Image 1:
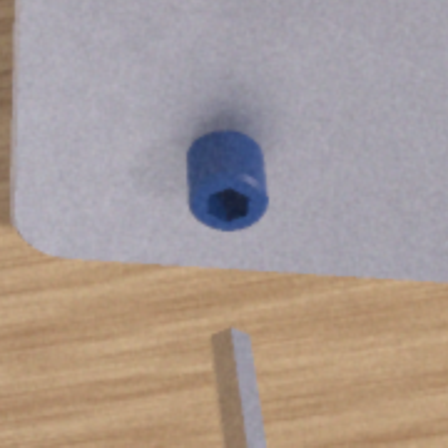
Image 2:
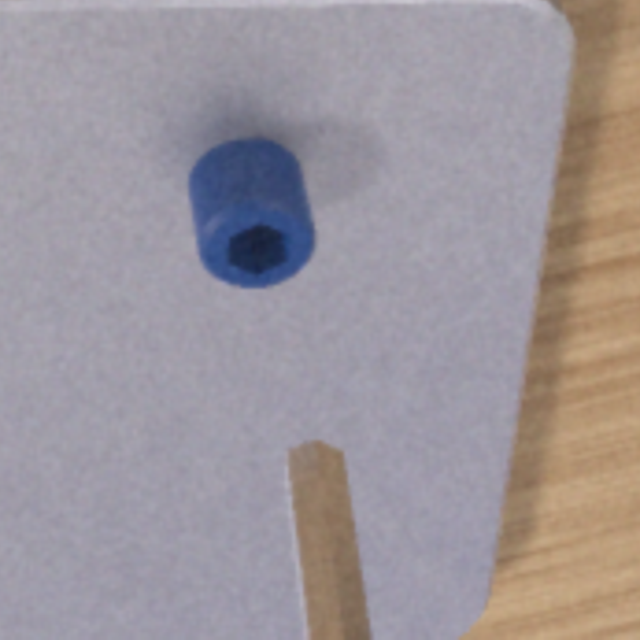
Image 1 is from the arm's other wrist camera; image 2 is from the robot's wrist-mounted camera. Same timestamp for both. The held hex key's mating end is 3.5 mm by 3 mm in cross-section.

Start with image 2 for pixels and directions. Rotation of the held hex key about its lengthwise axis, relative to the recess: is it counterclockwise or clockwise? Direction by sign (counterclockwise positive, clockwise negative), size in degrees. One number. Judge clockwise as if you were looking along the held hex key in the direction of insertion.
1
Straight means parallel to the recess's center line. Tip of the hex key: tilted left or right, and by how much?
Right by 3°
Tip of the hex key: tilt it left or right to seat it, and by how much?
Left by 3°
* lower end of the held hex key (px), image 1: [229, 340]
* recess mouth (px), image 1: [228, 205]
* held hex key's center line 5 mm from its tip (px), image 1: [237, 397]
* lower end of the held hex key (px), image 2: [313, 459]
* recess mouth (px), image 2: [258, 249]
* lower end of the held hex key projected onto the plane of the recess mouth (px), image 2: [271, 253]
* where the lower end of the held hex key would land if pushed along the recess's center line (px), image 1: [219, 201]
